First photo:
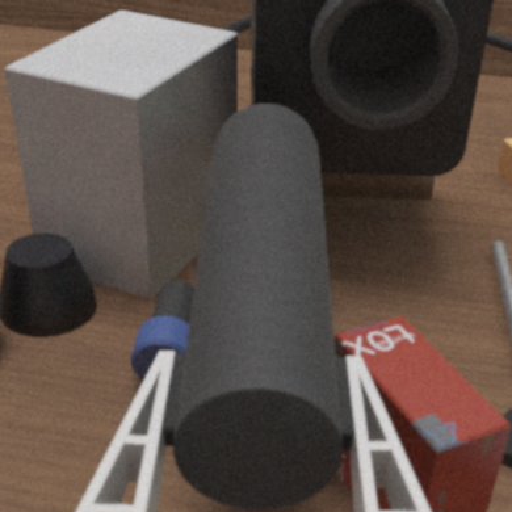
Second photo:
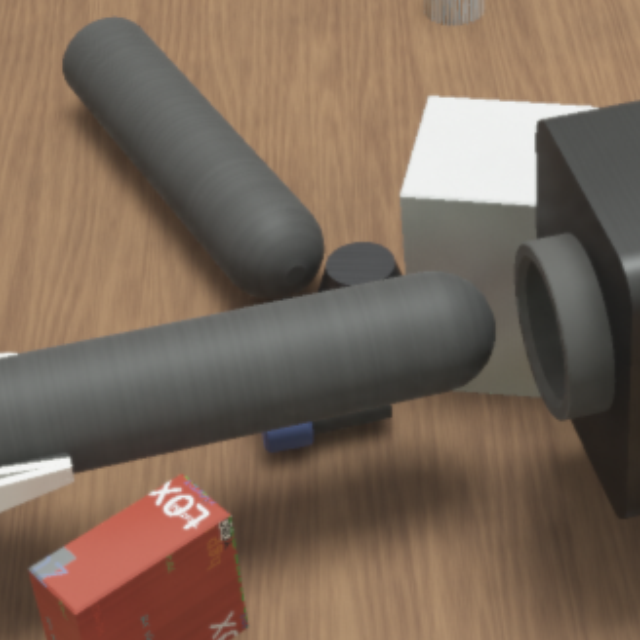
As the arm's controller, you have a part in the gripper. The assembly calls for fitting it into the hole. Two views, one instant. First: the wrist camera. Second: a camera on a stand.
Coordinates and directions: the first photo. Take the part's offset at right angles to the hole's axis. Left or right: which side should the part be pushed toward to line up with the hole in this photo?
right

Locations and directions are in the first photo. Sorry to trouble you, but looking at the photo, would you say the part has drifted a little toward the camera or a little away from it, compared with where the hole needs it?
away
